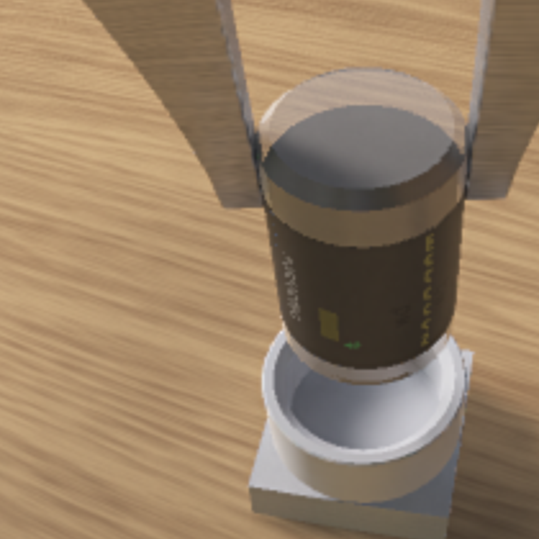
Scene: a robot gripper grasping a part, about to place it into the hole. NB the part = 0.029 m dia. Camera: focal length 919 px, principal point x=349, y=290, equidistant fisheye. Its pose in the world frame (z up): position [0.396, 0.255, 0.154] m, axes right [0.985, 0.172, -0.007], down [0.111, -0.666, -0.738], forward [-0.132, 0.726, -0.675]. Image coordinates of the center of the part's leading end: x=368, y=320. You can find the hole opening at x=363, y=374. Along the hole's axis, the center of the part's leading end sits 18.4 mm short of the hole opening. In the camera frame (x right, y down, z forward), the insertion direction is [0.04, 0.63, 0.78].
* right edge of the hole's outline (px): x=444, y=370
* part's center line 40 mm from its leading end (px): x=362, y=143
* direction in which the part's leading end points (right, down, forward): [0.04, 0.63, 0.78]
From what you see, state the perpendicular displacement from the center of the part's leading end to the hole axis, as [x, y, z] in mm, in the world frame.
[-1.4, 1.0, 0.2]
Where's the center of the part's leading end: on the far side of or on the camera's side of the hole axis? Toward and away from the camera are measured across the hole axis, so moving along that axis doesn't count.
camera's side
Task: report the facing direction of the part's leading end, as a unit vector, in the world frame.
[0.00, 0.15, -0.99]
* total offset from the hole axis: 1.8 mm
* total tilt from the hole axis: 0°
